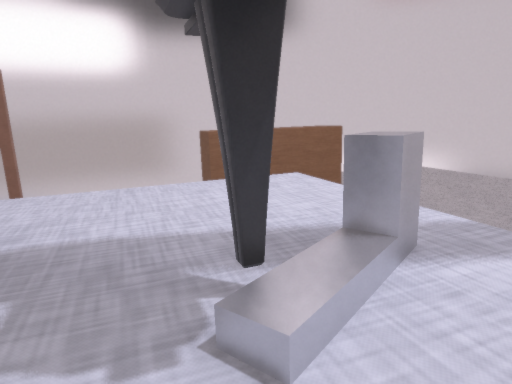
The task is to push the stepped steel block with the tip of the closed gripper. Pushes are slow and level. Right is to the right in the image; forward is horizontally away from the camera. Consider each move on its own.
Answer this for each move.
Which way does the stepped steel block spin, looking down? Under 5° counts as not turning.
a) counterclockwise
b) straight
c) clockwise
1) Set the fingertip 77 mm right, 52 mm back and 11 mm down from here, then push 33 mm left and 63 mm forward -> c
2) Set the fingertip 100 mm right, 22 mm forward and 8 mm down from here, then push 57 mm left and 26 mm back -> c
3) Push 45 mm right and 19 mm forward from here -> a
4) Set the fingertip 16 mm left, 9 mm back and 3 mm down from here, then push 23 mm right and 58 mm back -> a
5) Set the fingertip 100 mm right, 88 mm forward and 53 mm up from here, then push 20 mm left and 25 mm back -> b
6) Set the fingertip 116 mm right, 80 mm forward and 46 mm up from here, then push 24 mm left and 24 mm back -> b
